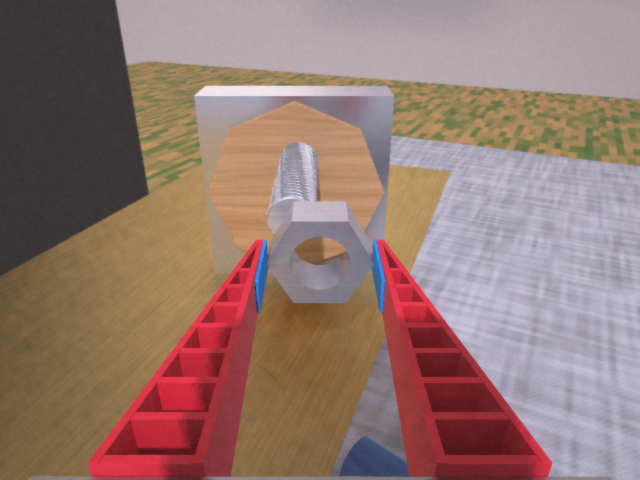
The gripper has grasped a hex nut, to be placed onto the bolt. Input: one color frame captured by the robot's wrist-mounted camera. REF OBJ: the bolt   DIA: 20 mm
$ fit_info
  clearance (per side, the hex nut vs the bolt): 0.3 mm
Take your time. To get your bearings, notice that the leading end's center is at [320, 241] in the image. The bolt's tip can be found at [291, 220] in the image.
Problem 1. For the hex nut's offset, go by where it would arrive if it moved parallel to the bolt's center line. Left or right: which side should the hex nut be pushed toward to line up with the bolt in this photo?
left
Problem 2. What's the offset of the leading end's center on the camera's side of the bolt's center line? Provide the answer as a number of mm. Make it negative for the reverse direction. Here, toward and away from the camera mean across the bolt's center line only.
-2.0
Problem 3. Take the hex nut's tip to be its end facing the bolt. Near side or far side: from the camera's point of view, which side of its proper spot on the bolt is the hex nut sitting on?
Far side
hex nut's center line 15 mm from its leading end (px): [319, 261]
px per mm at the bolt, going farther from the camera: 2.3
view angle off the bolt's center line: 25°
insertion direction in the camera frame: [0.00, -0.46, 0.89]
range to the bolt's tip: 19.2 cm
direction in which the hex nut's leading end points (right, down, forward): [0.00, -0.46, 0.89]
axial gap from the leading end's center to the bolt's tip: 12.4 mm
